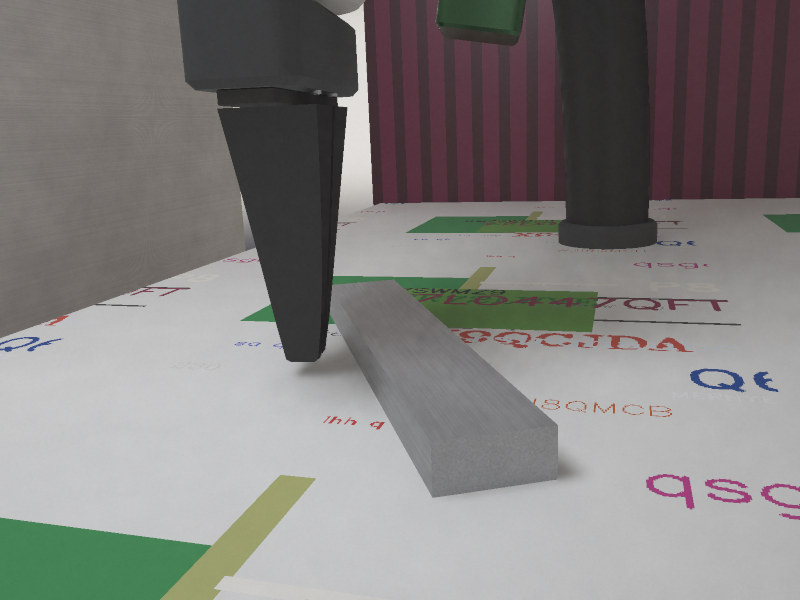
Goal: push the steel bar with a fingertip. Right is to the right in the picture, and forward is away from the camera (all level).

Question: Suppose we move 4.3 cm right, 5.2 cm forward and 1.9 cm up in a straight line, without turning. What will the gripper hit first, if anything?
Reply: The steel bar
